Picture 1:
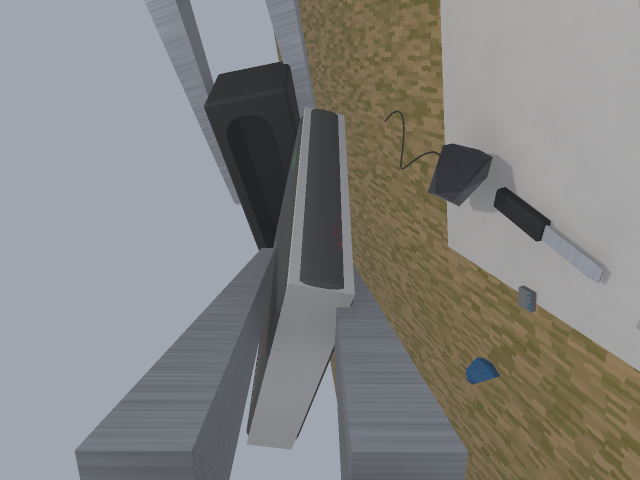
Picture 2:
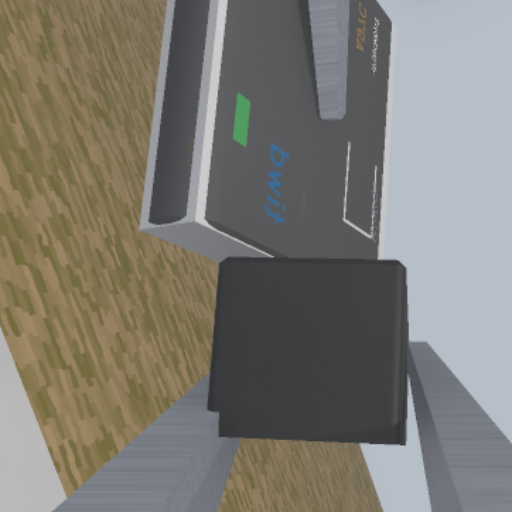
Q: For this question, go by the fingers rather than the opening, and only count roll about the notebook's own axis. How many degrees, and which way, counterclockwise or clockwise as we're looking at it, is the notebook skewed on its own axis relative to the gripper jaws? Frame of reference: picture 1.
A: 12 degrees clockwise

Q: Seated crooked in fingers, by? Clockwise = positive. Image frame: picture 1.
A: +12°

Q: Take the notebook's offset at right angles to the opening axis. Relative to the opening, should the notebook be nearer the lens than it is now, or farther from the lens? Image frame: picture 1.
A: Farther

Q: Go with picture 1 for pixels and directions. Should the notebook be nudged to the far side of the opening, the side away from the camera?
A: Yes

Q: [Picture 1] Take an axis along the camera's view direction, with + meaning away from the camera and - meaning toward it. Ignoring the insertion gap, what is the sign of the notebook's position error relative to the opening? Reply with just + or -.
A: -

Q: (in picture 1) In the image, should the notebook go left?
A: Yes

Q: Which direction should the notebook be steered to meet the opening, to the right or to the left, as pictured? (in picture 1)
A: It should be steered to the left.

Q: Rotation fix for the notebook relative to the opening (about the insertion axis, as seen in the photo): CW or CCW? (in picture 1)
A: CCW

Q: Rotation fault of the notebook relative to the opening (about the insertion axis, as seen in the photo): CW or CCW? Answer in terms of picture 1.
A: CW

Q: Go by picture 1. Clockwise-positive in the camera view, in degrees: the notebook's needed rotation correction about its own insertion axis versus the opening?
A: -24°
